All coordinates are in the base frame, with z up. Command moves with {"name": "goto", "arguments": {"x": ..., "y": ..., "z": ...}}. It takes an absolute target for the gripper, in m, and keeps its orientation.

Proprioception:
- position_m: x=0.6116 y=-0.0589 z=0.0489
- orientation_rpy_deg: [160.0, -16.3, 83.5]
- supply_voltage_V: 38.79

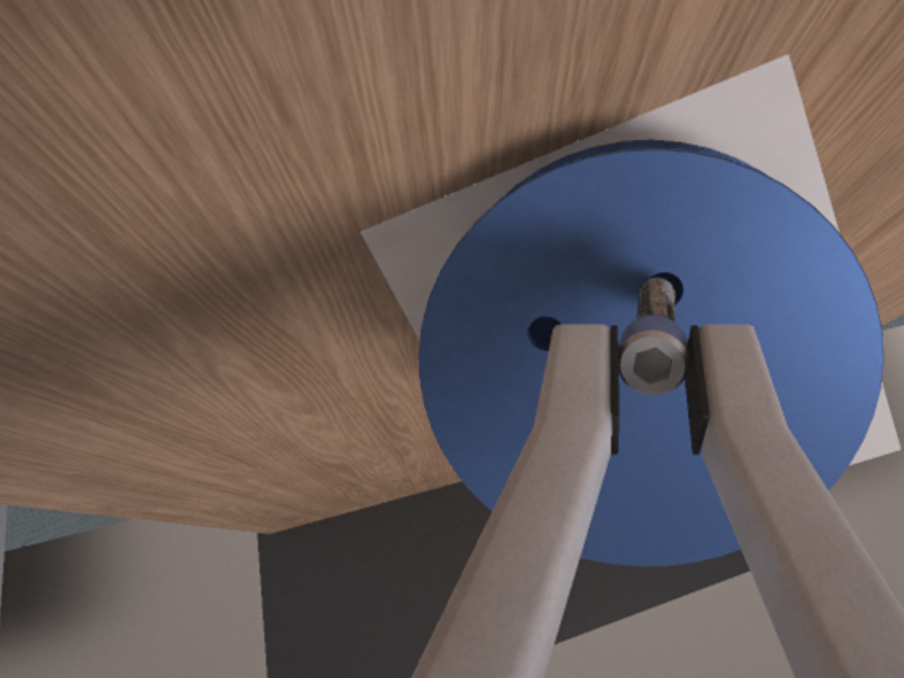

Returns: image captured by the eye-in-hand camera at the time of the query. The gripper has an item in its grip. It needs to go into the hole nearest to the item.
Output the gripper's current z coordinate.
0.0489 m
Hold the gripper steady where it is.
{"name": "goto", "arguments": {"x": 0.6116, "y": -0.0589, "z": 0.0489}}
